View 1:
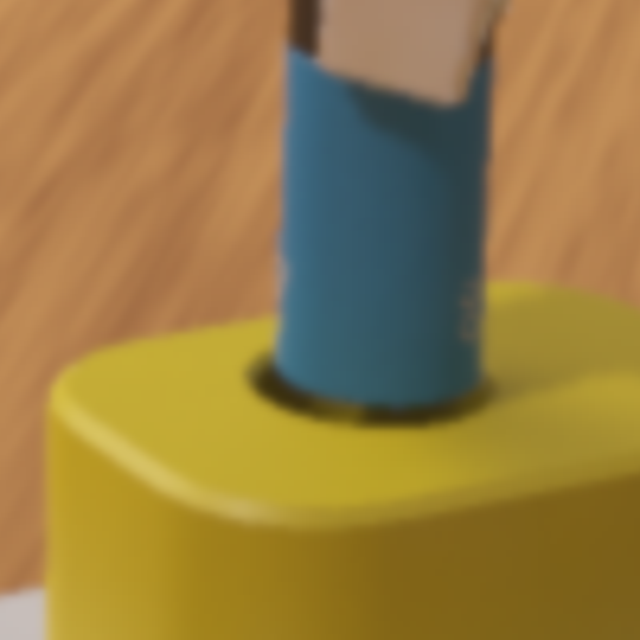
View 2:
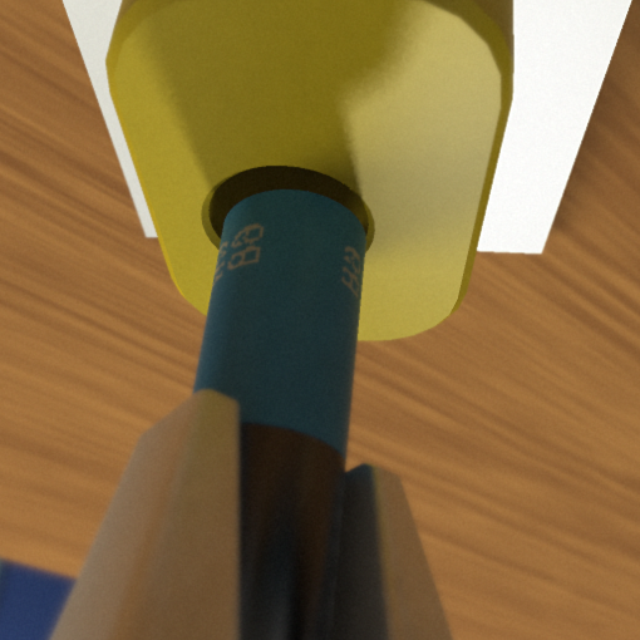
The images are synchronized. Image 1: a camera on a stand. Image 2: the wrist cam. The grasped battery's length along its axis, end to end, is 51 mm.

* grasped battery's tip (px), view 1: (378, 371)
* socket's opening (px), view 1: (370, 381)
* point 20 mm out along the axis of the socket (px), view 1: (379, 111)
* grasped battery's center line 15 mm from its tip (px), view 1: (385, 169)
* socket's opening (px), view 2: (287, 227)
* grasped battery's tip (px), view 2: (294, 235)
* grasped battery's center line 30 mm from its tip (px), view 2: (254, 522)
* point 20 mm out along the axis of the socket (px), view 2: (261, 404)
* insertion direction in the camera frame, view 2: [0.13, -0.90, 0.42]
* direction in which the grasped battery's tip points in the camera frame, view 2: [0.14, -0.89, 0.43]
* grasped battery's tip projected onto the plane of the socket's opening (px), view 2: (295, 227)
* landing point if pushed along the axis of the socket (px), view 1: (378, 385)

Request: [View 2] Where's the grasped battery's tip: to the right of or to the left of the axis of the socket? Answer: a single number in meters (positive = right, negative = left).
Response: +0.0008

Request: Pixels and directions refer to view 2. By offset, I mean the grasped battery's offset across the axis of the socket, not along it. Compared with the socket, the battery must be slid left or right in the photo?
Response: Left

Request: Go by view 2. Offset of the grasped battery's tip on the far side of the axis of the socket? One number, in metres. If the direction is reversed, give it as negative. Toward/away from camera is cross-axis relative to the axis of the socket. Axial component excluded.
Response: -0.0002

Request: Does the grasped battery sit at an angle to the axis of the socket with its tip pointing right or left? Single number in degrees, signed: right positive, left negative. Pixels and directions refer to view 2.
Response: +0.1

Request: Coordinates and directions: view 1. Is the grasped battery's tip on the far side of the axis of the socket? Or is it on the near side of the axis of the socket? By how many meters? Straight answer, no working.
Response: near side, 0.0007 m

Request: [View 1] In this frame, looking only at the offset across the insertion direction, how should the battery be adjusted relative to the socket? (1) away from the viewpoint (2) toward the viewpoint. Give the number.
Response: 1
